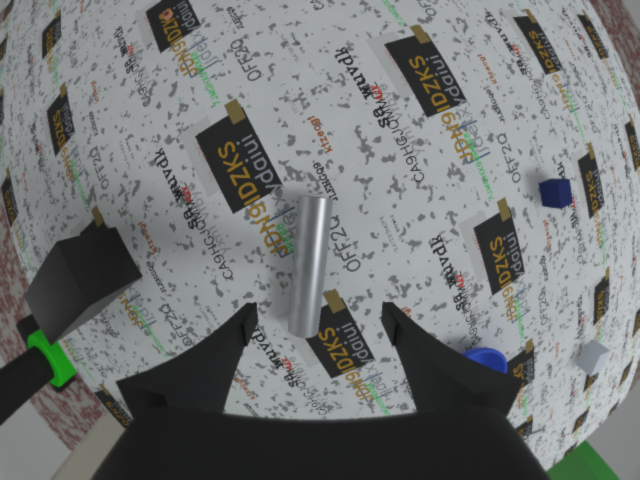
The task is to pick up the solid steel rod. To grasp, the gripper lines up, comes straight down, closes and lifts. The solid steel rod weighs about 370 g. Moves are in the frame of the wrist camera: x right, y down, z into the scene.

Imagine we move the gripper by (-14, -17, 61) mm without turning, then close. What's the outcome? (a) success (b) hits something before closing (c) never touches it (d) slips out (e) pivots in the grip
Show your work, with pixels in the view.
Open fingertips: (257, 268) and (345, 268)
Their height above the table: 7 mm
Way in: clear.
The fingers overlap it by 17 mm from their tips.
Width at the pads: 25 mm
Once gripped, the pads press on it head-on.
Weight: about 370 g
Center of mass: (308, 268), 2 mm horizontally from the middle of where it's gripped
The pads can hold that.
Answer: a
